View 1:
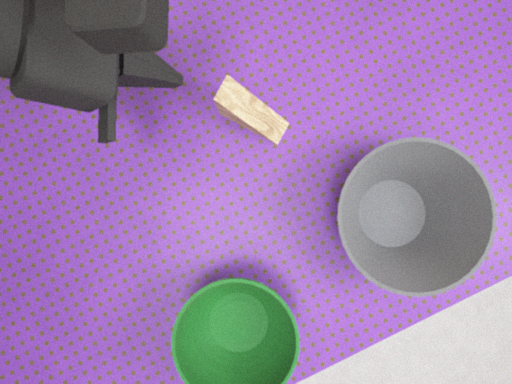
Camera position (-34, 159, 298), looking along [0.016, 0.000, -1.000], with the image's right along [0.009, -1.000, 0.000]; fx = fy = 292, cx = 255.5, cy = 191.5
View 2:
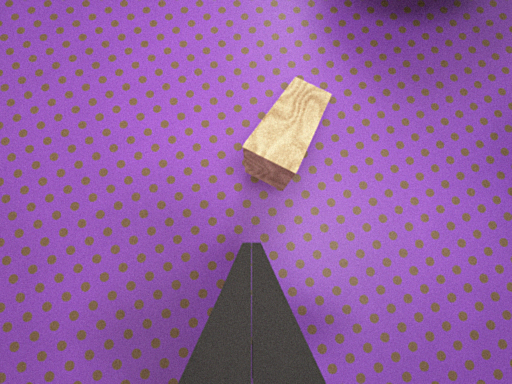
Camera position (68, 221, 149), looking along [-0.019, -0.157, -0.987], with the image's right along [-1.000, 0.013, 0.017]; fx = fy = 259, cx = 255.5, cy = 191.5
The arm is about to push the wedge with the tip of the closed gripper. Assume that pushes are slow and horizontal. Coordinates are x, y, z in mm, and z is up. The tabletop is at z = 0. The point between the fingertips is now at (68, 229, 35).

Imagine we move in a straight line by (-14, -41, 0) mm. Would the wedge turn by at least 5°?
No.

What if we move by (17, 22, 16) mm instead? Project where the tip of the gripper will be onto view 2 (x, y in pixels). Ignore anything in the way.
(202, 320)
